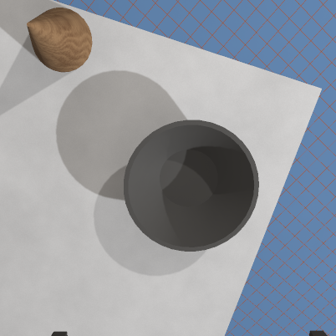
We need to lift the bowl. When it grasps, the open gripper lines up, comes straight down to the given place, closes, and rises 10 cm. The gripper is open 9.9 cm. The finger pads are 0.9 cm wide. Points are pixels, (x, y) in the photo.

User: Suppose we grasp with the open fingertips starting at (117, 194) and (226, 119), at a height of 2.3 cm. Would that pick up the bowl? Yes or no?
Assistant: Yes
